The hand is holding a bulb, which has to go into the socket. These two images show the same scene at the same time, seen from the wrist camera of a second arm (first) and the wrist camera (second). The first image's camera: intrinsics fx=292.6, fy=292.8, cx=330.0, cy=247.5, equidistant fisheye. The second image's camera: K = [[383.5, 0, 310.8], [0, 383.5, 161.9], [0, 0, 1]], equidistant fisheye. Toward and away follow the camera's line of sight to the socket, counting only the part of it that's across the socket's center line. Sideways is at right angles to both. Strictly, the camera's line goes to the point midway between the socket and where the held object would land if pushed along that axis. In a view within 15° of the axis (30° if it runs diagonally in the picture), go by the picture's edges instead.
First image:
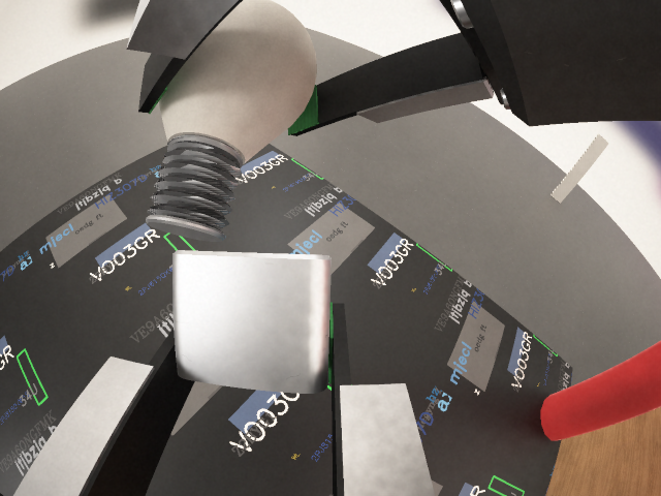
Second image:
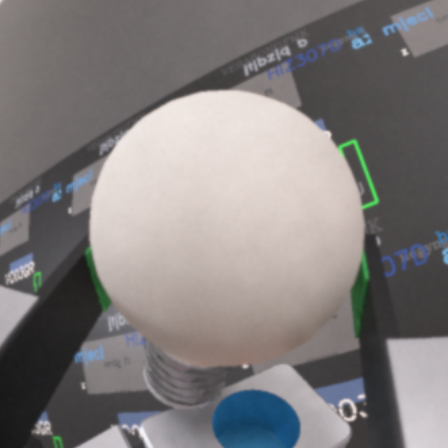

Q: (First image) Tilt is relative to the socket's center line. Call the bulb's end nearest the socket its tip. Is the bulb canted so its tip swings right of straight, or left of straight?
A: Left
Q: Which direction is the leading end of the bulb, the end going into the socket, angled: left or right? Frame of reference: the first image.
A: left
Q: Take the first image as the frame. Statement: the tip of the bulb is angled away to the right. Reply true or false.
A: false
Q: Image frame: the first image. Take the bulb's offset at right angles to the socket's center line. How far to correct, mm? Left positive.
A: -26 mm
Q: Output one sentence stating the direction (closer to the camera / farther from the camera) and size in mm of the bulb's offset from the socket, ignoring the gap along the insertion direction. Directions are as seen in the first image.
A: The bulb is 4 mm closer to the camera.
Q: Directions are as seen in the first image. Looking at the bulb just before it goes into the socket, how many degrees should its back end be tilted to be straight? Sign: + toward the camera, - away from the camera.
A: +5°
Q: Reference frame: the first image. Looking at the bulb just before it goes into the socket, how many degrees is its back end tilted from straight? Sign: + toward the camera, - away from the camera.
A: -5°
